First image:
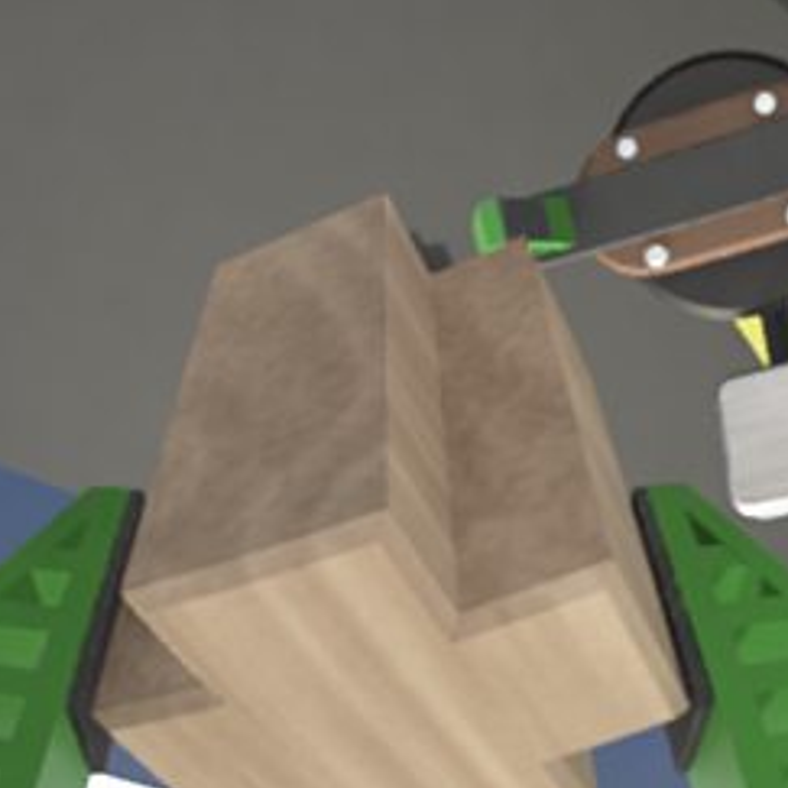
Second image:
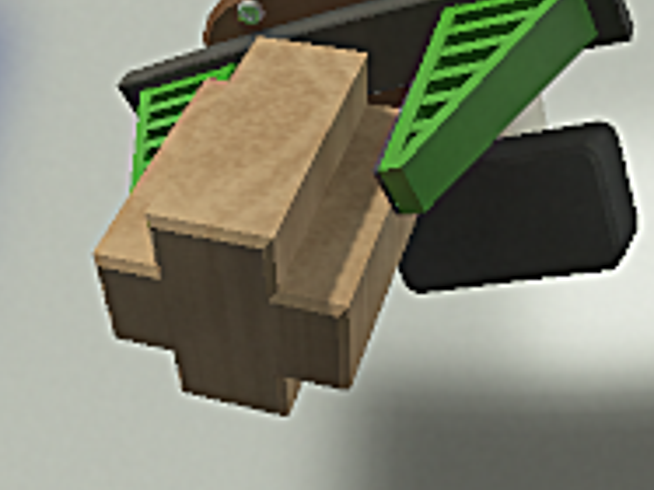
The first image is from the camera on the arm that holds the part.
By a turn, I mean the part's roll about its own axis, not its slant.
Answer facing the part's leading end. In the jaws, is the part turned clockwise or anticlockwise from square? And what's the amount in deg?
Clockwise, 26°

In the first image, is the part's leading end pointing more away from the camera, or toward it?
Away

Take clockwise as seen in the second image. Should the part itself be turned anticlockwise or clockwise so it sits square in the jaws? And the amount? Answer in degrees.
Anticlockwise, 26°

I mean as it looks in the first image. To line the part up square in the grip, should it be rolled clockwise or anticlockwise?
Clockwise
